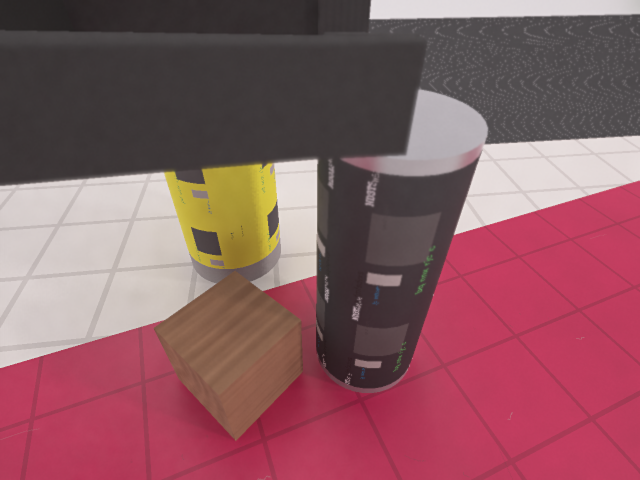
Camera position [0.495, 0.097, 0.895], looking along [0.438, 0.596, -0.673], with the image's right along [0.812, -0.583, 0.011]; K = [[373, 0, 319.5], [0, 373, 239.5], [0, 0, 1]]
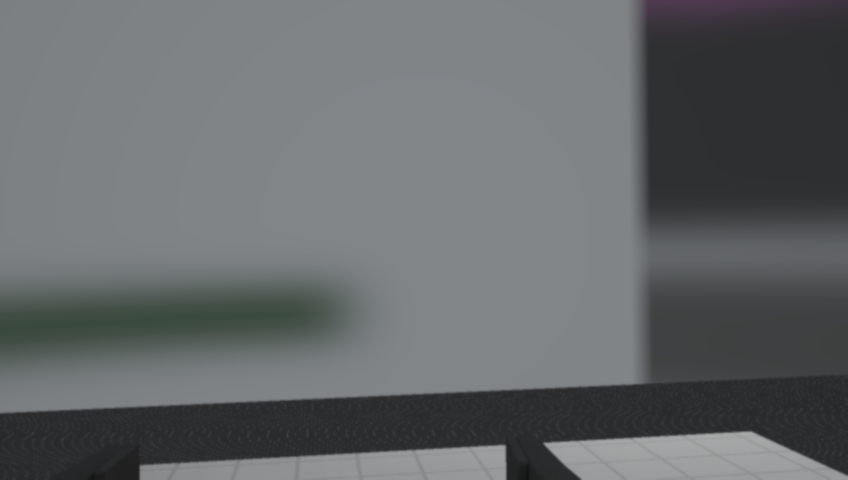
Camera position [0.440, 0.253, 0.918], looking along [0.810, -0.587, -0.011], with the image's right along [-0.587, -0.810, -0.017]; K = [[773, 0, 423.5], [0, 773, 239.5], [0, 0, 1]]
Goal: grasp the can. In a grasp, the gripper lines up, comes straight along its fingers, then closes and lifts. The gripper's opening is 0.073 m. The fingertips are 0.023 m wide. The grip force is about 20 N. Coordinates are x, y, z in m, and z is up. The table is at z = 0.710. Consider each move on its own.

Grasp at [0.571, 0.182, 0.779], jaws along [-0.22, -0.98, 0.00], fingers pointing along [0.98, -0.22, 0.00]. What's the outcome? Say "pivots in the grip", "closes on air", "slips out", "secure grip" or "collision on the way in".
slips out

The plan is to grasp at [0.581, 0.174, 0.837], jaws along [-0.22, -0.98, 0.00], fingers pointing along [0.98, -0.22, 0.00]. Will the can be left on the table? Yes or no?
No

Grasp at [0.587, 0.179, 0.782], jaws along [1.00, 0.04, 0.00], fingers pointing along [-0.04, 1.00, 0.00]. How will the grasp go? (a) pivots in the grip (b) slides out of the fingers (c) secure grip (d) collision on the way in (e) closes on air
c

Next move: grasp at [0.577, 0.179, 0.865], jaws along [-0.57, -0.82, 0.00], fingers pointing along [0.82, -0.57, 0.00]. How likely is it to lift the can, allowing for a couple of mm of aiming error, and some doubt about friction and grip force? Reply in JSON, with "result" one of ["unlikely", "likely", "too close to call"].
{"result": "unlikely"}
